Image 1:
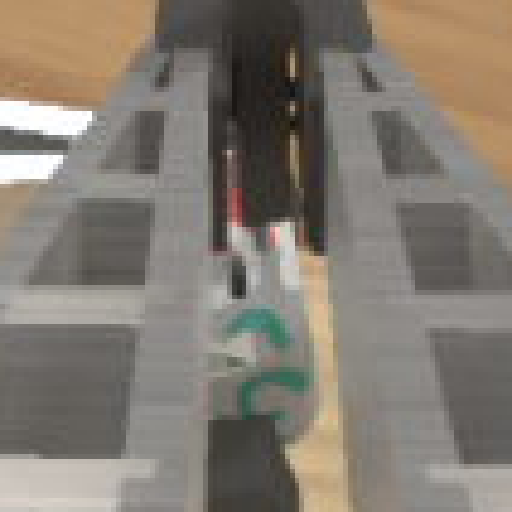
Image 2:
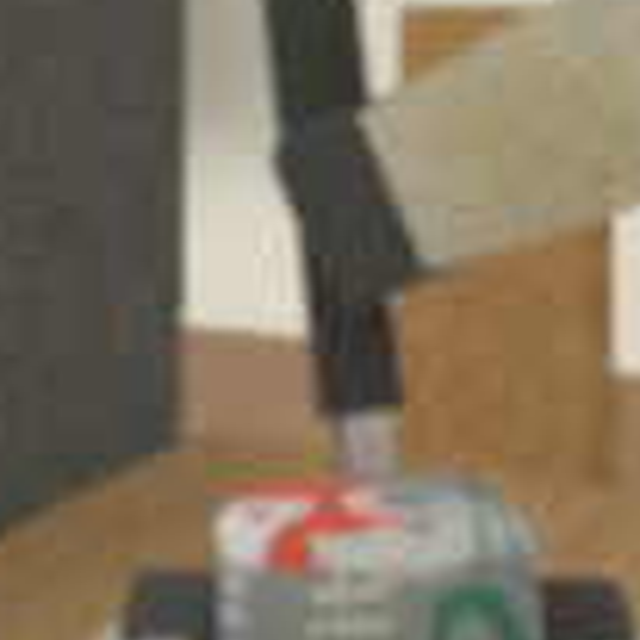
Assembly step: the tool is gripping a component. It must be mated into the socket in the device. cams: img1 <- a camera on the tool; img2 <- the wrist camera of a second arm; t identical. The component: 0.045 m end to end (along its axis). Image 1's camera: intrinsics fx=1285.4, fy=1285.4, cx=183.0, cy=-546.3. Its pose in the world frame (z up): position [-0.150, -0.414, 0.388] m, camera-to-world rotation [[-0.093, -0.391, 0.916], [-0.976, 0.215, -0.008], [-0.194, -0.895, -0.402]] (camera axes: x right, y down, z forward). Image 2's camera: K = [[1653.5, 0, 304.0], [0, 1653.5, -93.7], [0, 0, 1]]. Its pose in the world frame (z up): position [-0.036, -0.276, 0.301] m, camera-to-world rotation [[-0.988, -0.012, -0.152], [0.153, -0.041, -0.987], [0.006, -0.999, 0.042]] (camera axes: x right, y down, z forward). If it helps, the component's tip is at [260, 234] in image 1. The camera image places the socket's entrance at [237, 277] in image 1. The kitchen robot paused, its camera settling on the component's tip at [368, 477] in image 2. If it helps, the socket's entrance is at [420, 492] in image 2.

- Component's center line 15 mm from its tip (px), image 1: [259, 118]
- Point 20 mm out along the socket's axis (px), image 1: [206, 138]
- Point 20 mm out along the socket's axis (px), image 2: [416, 230]
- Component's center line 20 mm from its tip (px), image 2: [337, 220]
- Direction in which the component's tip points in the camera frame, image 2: [0.12, 0.97, -0.21]
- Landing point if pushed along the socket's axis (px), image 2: [368, 484]
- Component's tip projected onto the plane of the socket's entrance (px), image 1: [260, 238]

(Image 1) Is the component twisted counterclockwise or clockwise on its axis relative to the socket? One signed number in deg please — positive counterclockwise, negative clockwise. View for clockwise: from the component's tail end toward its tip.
2

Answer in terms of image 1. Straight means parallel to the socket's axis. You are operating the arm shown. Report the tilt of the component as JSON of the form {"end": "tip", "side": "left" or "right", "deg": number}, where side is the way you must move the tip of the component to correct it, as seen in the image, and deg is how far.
{"end": "tip", "side": "right", "deg": 9}

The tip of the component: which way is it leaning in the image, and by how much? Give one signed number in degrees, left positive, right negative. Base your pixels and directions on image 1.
9°

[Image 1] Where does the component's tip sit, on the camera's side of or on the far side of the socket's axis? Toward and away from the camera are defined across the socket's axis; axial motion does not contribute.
Far side

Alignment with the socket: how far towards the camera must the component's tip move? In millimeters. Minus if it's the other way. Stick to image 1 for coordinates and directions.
3.3

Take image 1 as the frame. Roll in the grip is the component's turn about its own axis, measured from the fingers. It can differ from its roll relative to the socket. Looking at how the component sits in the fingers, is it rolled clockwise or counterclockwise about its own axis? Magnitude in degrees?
8° counterclockwise

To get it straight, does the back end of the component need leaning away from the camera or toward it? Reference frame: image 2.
Toward the camera

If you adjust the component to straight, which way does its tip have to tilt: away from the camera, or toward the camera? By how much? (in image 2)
Away from the camera, 7 degrees
